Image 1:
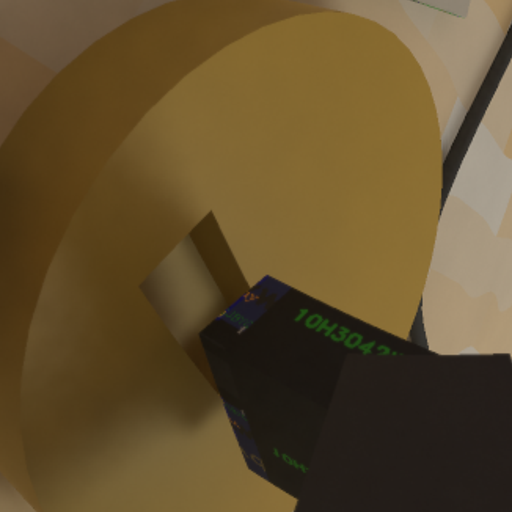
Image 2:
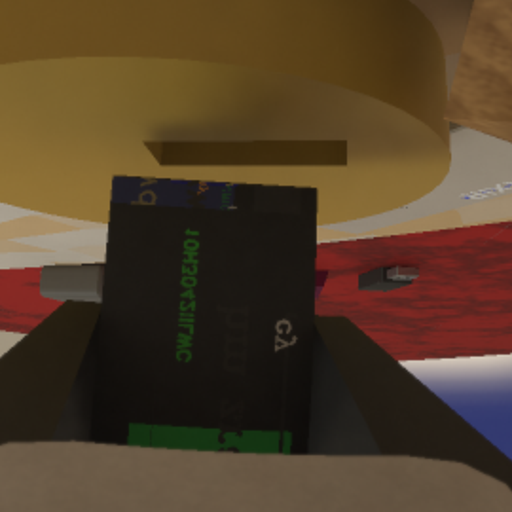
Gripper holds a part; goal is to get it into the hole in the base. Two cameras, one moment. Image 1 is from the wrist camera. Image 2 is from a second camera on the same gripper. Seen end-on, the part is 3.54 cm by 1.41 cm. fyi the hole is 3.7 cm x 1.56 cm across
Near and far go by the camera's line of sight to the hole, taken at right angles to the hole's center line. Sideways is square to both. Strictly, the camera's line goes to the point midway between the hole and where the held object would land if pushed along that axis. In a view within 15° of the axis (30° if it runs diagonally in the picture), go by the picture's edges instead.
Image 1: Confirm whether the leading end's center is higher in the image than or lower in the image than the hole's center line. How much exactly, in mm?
lower, 6 mm
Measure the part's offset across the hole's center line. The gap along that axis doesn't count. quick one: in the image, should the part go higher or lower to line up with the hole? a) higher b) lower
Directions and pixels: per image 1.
a
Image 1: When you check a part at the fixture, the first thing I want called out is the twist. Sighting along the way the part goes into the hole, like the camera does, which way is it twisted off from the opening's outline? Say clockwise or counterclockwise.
clockwise
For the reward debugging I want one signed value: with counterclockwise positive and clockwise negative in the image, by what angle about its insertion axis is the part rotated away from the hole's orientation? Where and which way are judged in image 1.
-12°
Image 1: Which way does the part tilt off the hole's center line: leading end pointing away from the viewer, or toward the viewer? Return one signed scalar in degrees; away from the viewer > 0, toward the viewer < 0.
0
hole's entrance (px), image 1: (219, 319)
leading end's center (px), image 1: (254, 380)
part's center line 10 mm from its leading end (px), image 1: (305, 410)
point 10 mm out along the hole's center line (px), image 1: (267, 347)
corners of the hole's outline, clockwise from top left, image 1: (211, 209), (279, 342), (228, 407), (138, 286)
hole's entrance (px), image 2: (248, 154)
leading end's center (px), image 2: (213, 191)
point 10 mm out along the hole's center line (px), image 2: (245, 206)
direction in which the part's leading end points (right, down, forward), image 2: [0.08, -0.94, 0.33]
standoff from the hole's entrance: 8 mm
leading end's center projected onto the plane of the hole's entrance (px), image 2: (215, 147)
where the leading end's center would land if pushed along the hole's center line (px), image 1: (214, 356)
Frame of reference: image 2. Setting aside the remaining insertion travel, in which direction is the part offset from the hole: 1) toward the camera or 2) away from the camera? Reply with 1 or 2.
1
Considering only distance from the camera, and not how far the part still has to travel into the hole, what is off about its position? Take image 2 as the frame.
It is too close to the camera
